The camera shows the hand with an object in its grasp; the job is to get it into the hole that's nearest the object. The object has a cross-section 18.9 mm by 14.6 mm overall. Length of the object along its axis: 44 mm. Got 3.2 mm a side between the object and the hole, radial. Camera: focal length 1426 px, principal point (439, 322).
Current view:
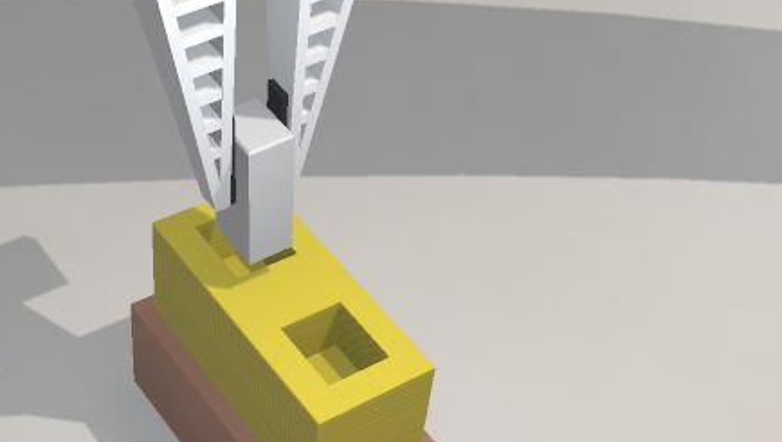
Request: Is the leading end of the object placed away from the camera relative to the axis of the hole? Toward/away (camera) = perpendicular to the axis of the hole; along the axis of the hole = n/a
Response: No
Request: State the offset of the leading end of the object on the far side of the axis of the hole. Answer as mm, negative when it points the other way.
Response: -10
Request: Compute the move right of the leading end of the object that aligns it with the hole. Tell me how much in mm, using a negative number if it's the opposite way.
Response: -2
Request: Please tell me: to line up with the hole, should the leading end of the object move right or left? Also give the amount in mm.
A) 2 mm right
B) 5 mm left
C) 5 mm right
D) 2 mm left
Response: D
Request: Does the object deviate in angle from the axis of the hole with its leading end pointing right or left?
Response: Right
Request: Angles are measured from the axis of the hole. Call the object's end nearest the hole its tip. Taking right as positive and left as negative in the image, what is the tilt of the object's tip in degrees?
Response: 2°
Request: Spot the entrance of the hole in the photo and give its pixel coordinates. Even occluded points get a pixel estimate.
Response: (245, 240)
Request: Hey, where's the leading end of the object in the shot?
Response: (253, 237)
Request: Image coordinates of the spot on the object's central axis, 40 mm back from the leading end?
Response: (253, 135)
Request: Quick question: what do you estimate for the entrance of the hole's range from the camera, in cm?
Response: 44.0 cm
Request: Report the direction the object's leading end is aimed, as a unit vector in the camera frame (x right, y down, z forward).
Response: [-0.10, 0.65, 0.75]
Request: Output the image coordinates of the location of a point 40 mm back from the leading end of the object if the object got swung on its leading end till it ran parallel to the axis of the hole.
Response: (258, 132)
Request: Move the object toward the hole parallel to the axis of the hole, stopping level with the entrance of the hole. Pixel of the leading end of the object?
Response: (252, 264)
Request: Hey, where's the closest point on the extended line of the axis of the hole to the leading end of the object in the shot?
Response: (246, 213)
